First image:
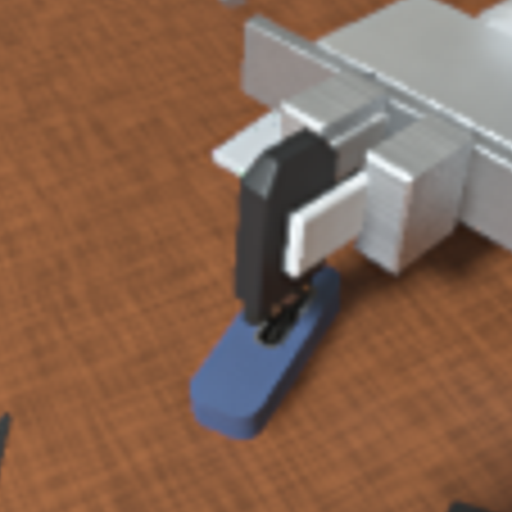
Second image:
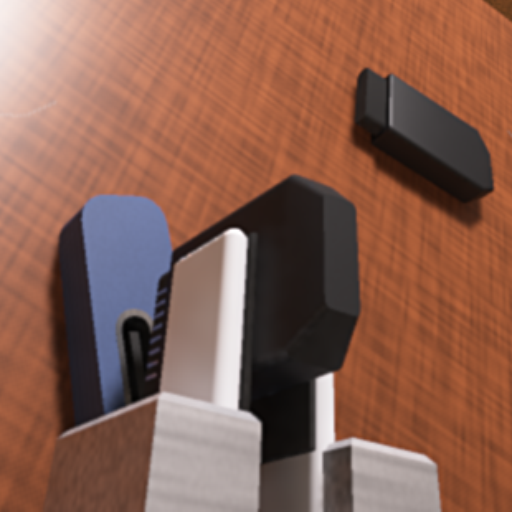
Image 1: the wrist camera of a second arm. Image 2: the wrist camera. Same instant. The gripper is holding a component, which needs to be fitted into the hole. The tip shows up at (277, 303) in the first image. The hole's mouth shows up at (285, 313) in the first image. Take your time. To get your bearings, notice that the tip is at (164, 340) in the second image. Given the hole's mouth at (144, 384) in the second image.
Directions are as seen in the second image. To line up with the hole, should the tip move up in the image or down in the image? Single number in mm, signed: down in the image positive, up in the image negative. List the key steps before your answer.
Tip at (164, 340), hole at (144, 384)
Gap along the axis ≈ 8.3 mm
Pushed straight in, it lands at (140, 357)
Its miss has a component of 23.7 px up in the image
Scale that way ≈ 6.3 px/mm
Offset = 23.7 / 6.3 = 3.8 mm
Answer: +3.8
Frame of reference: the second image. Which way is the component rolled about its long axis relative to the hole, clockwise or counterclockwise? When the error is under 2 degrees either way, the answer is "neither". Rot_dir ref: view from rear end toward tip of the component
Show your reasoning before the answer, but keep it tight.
Across its tip, its midline runs from (156, 413) to (172, 274)
Matched to the hole, that would run from (173, 414) to (157, 272)
So it's rolled about 16° clockwise
Answer: clockwise
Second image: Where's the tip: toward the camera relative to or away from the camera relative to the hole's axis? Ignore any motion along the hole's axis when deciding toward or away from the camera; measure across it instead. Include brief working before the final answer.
The second image: tip at (164, 340), hole at (144, 384)
The first image: tip at (277, 303), hole at (285, 313)
Let g be the gap along the axis, d the offset away from the second image's camera, and s the offset downward in the second image
s ≈ -3.8 mm
In the second image it looks 6.0 mm out along the axis: 0.56 g + 0.83 d + 0.02 s = 6.0
In the first image it looks -2.1 mm across the axis (right is positive): -1.0 d + 0.09 s = -2.1
Solving: g = 8.2 mm, d = 1.8 mm
Answer: away
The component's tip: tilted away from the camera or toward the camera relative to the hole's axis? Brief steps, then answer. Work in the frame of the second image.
Tip at (164, 340)
30 mm back along its center line: (263, 291)
If it were straight, that would be at (266, 265)
The difference has a component of 15.3 px toward the camera
At about 5.04 px/mm, that's 15.3 / 5.04 = 3.0 mm
Its rear end leans asin(3.0 / 30) = 6° that way, so its tip points away from the camera
Answer: away
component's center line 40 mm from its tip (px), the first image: (289, 175)
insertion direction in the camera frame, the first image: [0.04, 0.78, 0.63]
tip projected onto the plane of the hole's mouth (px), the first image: (278, 324)
